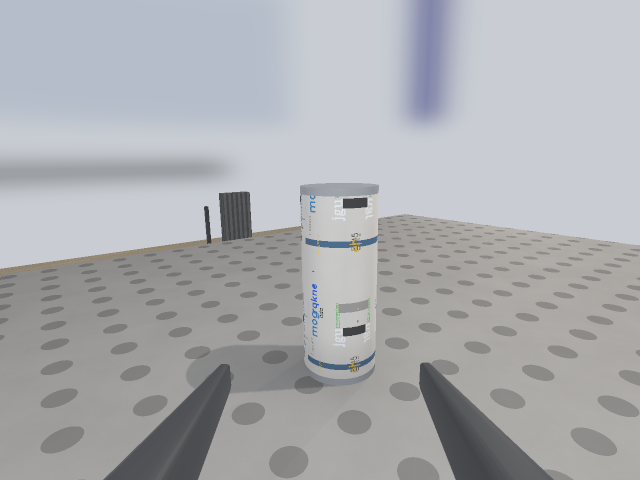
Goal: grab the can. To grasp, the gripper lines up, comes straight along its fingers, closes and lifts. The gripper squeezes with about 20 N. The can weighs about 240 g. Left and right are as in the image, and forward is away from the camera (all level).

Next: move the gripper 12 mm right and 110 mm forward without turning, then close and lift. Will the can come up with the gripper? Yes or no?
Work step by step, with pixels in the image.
Open fingertips: (286, 283) and (394, 282)
Their height above the table: 67 mm
Way in: clear.
The fingers overlap it by 20 mm from their tips.
Width at the pads: 50 mm
Once gripped, the pads press on it about 15° from head-on.
Weight: about 240 g
Center of mass: (339, 279)
The pads can hold that.
Answer: Yes

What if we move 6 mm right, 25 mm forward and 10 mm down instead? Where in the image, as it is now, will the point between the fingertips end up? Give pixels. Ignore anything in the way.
(336, 362)

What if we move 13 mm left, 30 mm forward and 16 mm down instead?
(298, 367)

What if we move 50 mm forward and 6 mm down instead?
(323, 330)

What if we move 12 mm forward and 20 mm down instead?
(324, 399)
